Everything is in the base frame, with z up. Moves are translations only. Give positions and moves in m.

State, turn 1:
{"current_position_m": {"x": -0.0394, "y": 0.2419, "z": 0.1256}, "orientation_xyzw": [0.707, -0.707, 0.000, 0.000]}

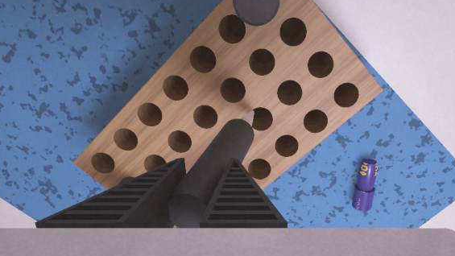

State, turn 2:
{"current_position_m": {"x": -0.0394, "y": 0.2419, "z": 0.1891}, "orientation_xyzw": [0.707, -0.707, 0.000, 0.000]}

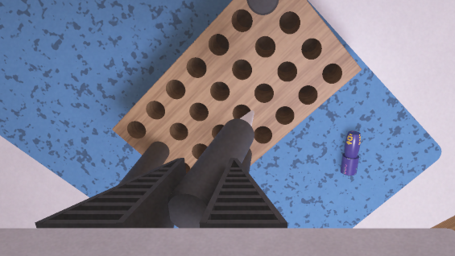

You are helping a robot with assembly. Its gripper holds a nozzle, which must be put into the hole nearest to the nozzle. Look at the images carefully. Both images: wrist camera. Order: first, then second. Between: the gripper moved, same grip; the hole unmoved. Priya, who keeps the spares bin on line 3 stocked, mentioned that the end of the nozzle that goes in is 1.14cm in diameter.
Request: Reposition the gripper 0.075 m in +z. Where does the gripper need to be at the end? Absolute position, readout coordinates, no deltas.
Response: {"x": -0.0394, "y": 0.2419, "z": 0.2641}
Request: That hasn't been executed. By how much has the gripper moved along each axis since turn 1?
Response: {"x": 0.0000, "y": 0.0000, "z": 0.0635}
